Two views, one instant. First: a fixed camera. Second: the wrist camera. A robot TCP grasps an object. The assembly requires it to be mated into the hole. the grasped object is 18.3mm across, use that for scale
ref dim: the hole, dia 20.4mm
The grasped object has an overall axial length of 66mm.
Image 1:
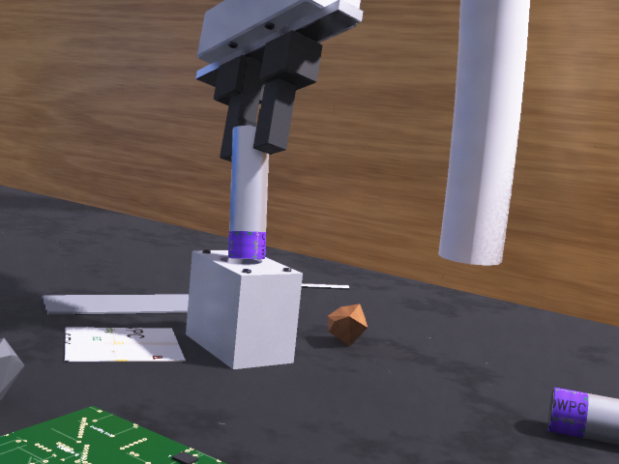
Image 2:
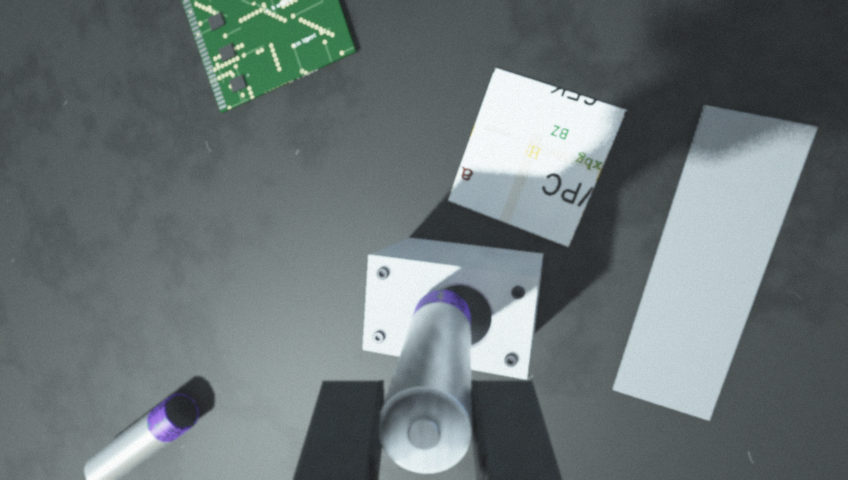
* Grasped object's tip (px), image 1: (246, 258)
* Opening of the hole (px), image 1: (240, 259)
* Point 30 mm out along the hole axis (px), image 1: (245, 200)
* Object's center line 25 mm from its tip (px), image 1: (248, 208)
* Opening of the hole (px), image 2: (460, 316)
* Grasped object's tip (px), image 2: (441, 316)
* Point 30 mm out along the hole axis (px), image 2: (437, 348)
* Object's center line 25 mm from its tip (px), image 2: (437, 348)
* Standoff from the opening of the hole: 2 mm
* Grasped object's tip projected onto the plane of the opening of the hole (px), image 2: (443, 315)
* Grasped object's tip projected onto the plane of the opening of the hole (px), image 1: (246, 262)
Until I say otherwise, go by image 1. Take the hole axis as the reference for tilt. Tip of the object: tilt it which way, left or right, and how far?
3° to the left
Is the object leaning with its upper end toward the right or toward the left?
Its upper end is leaning toward the left.
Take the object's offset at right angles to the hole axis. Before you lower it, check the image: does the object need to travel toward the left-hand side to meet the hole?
Yes
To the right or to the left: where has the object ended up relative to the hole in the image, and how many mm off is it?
To the right, 3 mm
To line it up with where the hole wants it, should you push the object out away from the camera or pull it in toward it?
Push out
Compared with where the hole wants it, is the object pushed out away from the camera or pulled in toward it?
Pulled in
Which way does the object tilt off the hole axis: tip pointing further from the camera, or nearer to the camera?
Nearer
